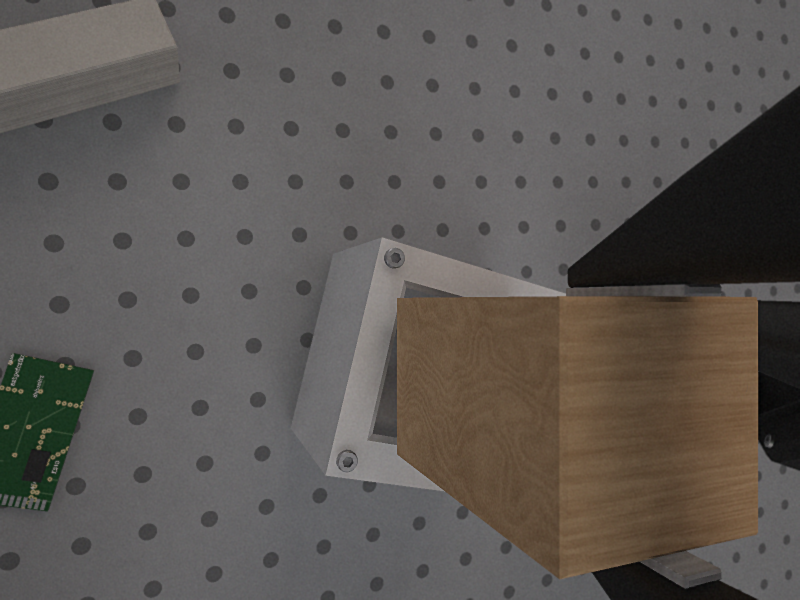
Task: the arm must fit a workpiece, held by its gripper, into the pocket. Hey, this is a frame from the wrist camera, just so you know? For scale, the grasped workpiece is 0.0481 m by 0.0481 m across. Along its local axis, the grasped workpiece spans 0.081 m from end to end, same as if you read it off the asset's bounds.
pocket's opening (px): (457, 374)
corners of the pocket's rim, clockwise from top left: (408, 287), (530, 321), (502, 456), (374, 435)
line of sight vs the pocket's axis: 28°
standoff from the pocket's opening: 8.0 mm
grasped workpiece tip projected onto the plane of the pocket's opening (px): (453, 368)

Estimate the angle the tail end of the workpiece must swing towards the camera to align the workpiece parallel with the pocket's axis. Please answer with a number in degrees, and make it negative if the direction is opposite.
0

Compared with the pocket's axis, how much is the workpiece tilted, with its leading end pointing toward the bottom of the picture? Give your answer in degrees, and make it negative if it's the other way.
0

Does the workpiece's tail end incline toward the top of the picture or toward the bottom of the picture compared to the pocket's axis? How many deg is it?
0°

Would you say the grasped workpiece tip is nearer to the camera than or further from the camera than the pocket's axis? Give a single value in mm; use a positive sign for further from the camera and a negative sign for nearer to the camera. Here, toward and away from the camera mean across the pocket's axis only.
-1.7

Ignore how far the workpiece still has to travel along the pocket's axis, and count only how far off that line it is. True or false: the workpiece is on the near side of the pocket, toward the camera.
True

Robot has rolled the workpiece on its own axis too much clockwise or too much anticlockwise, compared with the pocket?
anticlockwise

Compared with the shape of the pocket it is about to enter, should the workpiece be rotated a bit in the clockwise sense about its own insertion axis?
Yes
